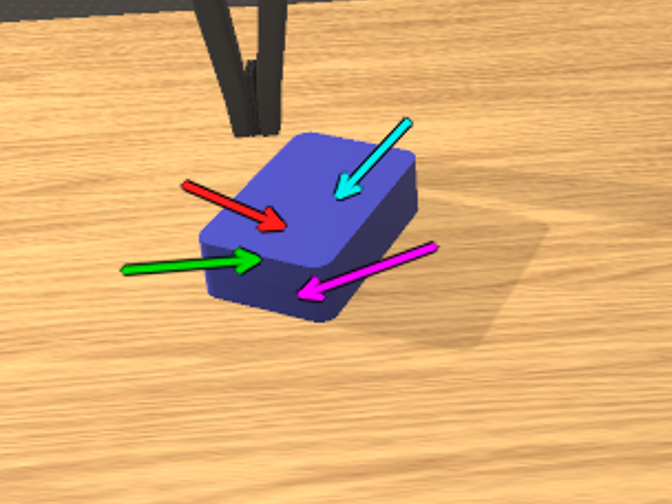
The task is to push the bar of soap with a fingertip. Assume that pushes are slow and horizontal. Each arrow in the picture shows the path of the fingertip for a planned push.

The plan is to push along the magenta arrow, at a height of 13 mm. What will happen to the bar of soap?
It slides, and turns clockwise by about 20° (seen from above).
